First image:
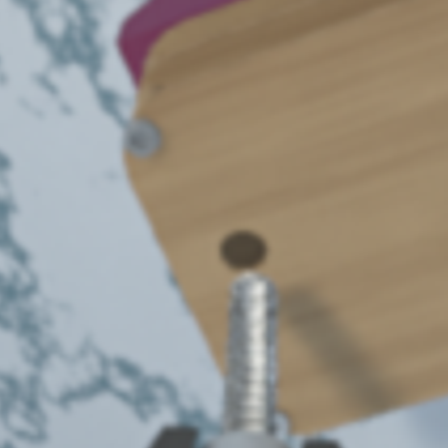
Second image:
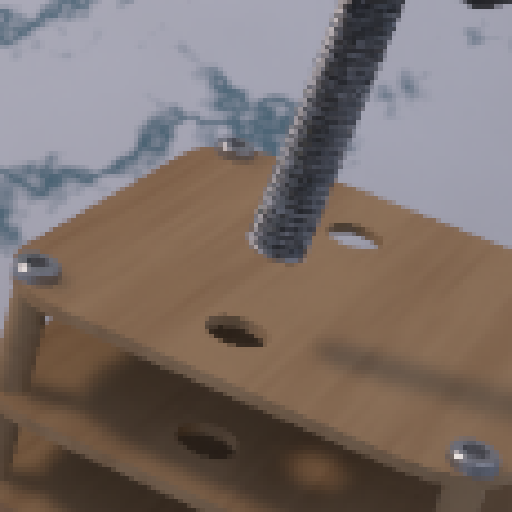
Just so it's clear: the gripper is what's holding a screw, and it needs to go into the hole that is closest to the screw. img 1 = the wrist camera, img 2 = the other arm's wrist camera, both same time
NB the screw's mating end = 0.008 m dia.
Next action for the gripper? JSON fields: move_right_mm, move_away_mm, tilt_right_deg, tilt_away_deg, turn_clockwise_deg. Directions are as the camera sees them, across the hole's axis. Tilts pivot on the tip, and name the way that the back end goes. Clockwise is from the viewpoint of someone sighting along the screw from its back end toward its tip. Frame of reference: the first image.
{"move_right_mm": -2.3, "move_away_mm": -0.6, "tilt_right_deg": -2, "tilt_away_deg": -6, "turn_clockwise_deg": 0}
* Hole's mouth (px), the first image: (243, 252)
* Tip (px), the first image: (253, 292)
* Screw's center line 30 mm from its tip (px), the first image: (249, 414)
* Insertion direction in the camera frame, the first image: [0.04, -0.60, 0.80]
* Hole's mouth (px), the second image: (236, 331)
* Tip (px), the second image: (275, 248)
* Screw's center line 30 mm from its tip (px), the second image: (357, 38)
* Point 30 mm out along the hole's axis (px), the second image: (294, 115)
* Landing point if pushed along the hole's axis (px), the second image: (253, 331)
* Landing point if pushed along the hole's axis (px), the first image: (256, 256)
